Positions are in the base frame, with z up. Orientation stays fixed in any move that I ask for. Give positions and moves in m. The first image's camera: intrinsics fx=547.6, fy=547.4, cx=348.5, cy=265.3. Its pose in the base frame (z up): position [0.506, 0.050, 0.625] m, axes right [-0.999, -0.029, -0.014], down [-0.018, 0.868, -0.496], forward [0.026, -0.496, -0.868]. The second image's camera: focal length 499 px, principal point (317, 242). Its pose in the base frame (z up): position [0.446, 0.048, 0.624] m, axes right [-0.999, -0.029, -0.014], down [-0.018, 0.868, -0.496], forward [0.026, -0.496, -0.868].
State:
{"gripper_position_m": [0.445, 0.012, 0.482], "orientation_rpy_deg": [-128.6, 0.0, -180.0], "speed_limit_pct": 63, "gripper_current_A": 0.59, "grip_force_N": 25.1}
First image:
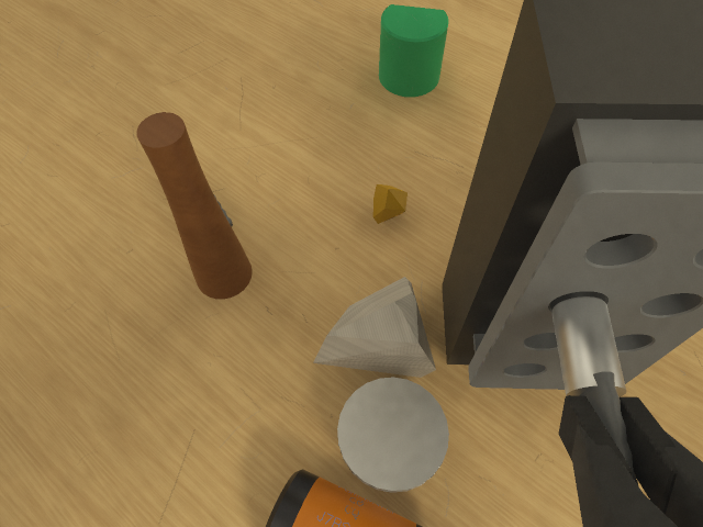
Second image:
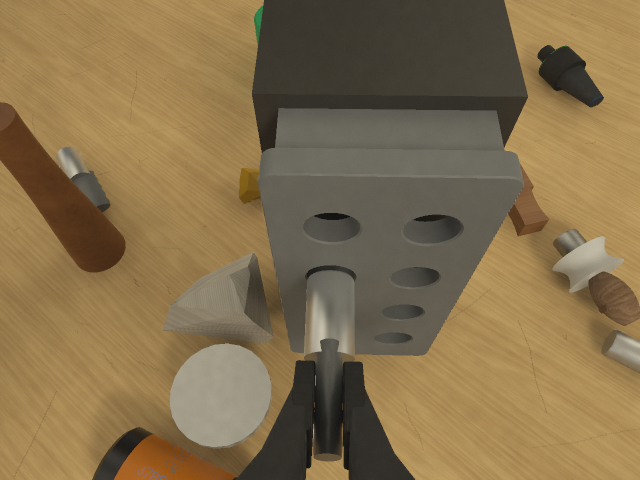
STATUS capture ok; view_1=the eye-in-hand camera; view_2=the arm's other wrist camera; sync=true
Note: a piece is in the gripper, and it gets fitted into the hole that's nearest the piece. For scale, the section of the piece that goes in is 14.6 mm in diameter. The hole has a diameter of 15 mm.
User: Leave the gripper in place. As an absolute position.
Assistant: [0.445, 0.012, 0.482]

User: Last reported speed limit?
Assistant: 63%

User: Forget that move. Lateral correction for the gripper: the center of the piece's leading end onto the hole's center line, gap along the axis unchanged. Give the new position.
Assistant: [0.445, 0.012, 0.482]
